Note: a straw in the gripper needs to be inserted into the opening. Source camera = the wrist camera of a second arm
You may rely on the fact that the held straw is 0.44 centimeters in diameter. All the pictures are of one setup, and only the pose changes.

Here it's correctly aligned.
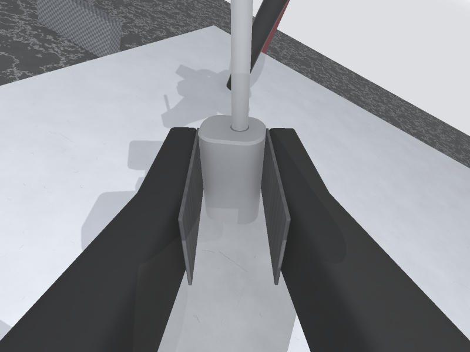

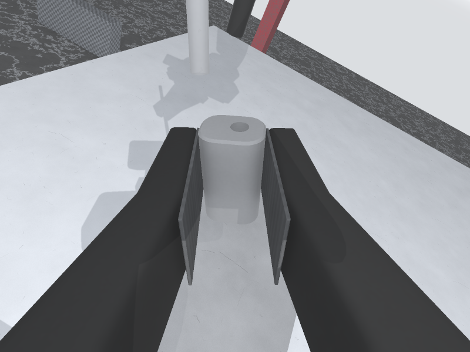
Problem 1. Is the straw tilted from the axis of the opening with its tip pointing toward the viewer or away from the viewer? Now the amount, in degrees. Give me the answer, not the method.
3° toward

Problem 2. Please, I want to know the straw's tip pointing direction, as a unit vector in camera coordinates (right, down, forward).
[-0.04, 0.79, 0.61]

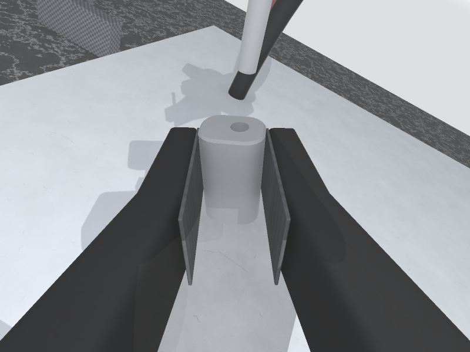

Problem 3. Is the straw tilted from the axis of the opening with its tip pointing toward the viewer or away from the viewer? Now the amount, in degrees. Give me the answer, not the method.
6° away

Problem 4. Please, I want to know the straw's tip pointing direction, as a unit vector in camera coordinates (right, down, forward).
[-0.16, 0.66, 0.73]

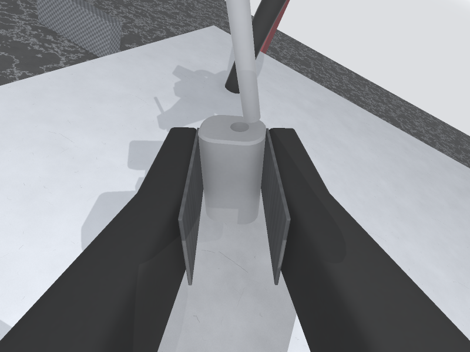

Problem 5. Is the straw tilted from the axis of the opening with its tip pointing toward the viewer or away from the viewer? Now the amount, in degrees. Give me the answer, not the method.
7° away

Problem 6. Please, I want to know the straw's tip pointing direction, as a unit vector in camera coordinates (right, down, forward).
[0.14, 0.66, 0.74]

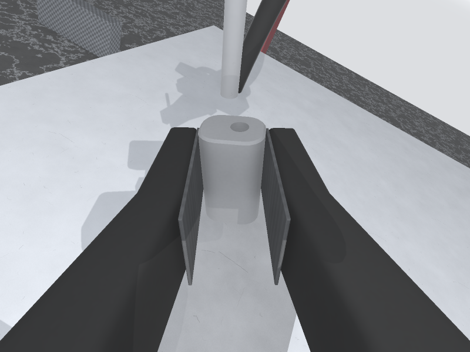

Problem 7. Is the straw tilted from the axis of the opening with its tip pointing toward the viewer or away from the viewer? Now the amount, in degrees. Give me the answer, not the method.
5° away

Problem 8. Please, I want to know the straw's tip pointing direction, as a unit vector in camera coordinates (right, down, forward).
[-0.08, 0.69, 0.72]

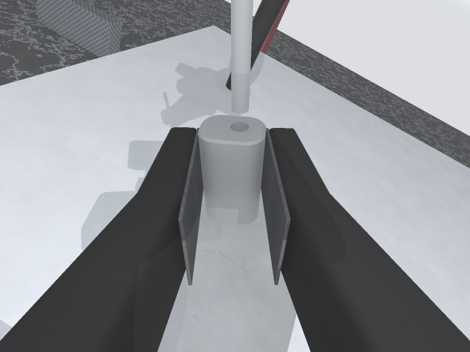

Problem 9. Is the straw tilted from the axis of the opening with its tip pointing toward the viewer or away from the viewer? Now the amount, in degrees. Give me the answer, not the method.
0°

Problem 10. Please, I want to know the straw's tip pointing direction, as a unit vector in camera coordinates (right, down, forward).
[0.00, 0.75, 0.66]

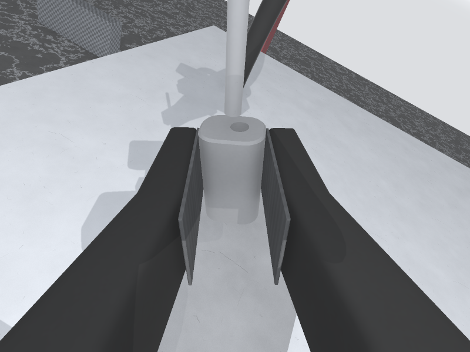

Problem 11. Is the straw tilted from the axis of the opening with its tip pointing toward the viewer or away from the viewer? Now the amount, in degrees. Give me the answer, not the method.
1° toward

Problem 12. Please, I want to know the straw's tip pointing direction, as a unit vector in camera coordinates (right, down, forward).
[-0.05, 0.76, 0.65]

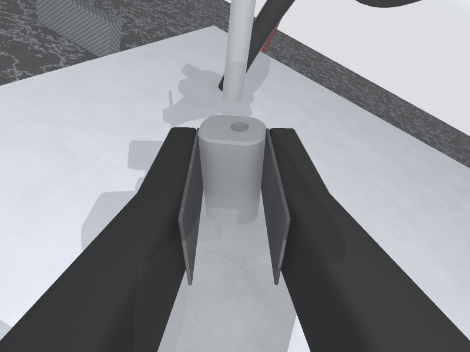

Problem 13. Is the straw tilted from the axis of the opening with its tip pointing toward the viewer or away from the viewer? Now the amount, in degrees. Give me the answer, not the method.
3° toward

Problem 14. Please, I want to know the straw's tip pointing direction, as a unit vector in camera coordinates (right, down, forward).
[-0.12, 0.78, 0.62]
